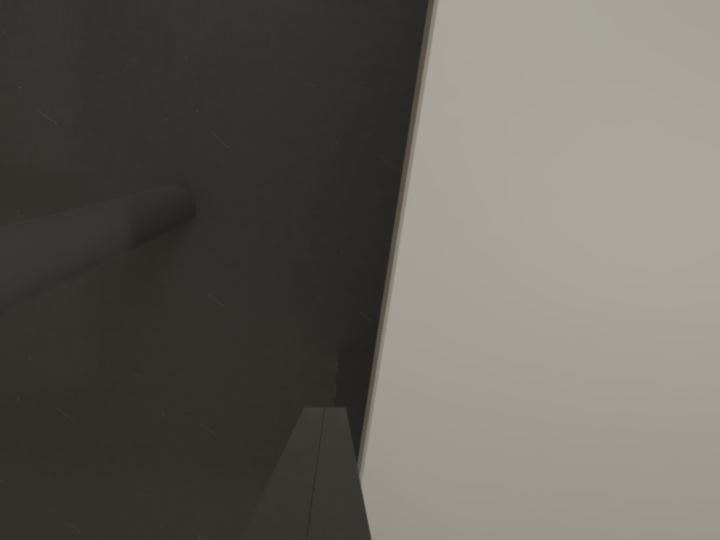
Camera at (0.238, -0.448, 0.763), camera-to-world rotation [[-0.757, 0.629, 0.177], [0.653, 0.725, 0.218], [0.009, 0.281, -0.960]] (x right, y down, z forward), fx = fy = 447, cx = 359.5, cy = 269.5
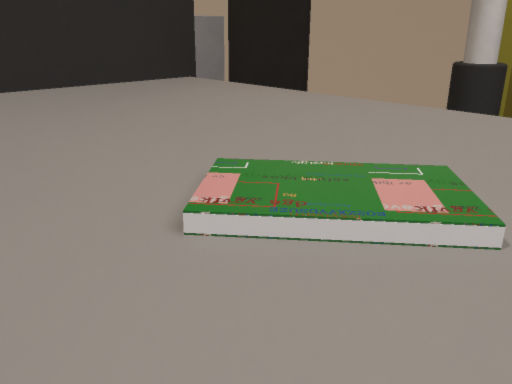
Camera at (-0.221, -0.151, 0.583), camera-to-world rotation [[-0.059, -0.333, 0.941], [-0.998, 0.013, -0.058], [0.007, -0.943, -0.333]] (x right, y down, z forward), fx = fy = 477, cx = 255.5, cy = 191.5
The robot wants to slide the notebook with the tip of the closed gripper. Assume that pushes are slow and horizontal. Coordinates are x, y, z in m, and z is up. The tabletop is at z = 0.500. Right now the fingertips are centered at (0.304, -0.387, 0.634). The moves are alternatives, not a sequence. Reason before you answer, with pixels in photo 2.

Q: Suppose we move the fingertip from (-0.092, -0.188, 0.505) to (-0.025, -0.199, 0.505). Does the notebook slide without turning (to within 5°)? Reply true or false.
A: Center of mass: (333, 195)
Path: (349, 288) to (336, 209)
Looking along the push, its line passes 0.001 m right of the center of mass.
That leaves almost no lever to turn it.
Answer: true

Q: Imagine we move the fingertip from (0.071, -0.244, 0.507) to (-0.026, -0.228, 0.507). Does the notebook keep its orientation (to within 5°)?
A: Center of mass: (333, 195)
Path: (372, 150) to (401, 204)
Looking along the push, its line passes 0.030 m left of the center of mass.
Pushing on the left turns it clockwise.
Answer: No.

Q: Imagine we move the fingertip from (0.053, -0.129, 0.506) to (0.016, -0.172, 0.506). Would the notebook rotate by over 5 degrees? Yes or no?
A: Center of mass: (333, 195)
Path: (190, 160) to (269, 179)
The line of the push goes through the center of mass.
That leaves almost no lever to turn it.
Answer: No

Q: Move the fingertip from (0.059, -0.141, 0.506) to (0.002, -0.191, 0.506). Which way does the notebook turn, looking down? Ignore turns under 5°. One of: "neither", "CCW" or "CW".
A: Center of mass: (333, 195)
Path: (211, 158) to (309, 188)
The line of the push goes through the center of mass.
The fingertip meets that side 51° from head-on, so it slides along it, and the force ends up right of the center of mass.
That turns it counterclockwise.
Answer: CCW

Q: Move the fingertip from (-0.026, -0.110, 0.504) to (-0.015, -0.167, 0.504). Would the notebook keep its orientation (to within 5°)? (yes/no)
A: Center of mass: (333, 195)
Path: (133, 214) to (263, 203)
The line of the push goes through the center of mass.
That leaves almost no lever to turn it.
Answer: yes

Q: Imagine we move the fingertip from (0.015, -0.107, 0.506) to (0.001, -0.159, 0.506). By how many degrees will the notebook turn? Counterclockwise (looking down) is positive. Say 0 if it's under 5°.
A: Center of mass: (333, 195)
Path: (143, 180) to (245, 188)
Looking along the push, its line passes 0.001 m right of the center of mass.
That leaves almost no lever to turn it.
Answer: 0
